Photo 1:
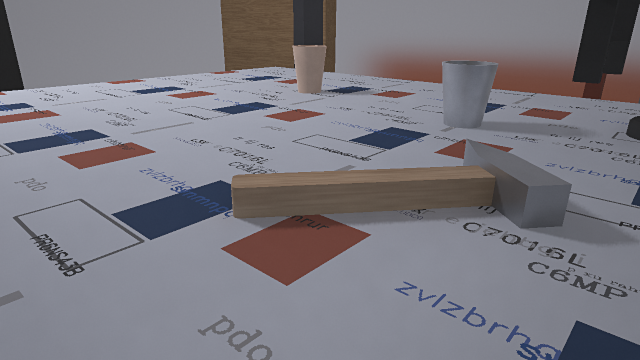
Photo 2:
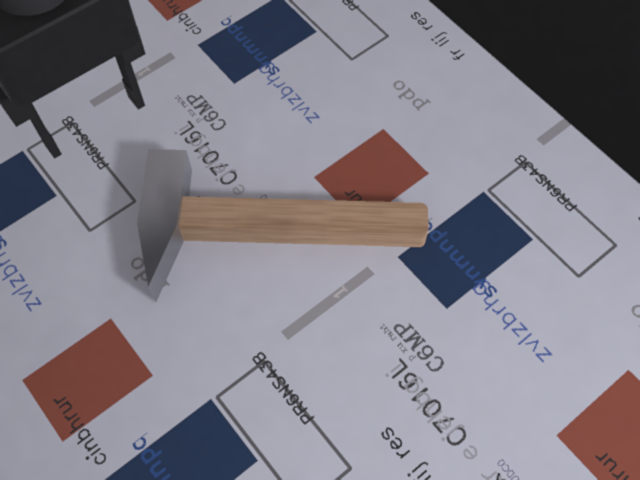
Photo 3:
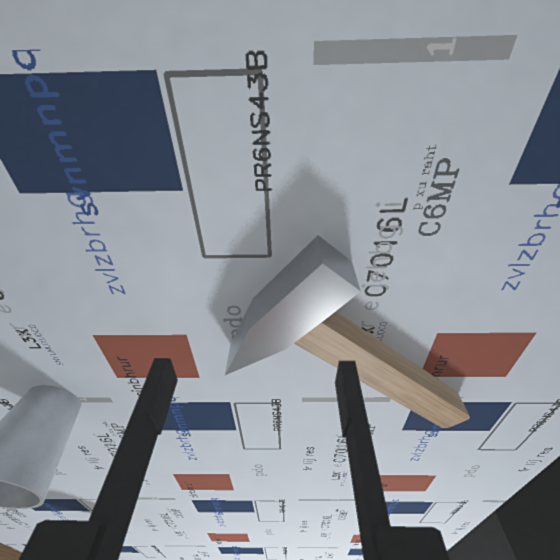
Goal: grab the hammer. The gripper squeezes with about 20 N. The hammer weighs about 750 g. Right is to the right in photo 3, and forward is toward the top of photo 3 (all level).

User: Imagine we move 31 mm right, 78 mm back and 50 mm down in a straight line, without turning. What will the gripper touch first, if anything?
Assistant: Nothing
